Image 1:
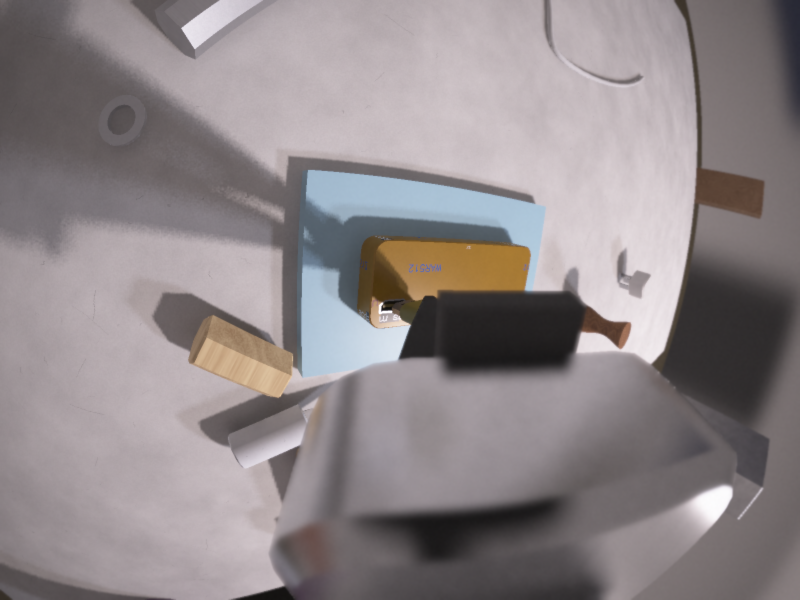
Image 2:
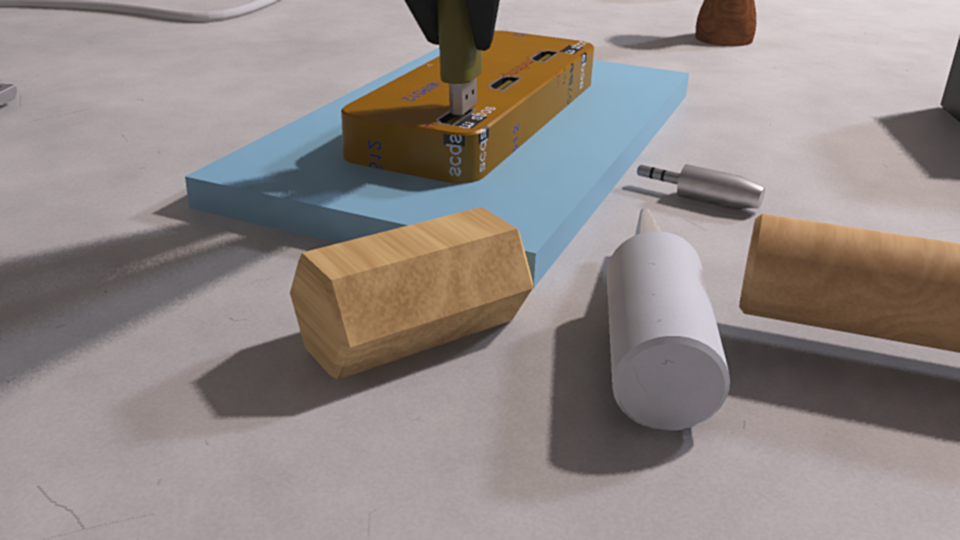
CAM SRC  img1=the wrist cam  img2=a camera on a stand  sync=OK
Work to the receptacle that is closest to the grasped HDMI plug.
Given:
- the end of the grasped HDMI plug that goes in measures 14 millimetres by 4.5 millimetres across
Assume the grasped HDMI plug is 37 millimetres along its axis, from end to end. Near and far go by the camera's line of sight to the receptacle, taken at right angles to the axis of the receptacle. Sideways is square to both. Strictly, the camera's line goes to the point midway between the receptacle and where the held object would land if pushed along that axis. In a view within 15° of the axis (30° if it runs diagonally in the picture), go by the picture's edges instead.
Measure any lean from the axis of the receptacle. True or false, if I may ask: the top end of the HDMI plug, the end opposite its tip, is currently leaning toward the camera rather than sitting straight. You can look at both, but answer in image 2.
False
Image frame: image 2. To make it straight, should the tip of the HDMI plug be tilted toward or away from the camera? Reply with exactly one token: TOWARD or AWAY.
AWAY
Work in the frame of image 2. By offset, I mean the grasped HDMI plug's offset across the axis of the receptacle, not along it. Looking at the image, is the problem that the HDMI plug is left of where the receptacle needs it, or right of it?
It's right of it.
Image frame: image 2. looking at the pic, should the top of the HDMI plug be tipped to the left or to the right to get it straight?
right
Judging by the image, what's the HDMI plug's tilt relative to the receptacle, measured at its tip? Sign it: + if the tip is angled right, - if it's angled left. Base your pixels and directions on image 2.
3°
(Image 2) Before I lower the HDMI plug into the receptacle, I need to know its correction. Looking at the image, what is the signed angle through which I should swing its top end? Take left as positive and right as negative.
-3°
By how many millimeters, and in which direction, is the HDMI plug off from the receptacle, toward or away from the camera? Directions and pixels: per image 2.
4.7 mm away from the camera
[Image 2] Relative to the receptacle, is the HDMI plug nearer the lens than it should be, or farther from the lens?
Farther
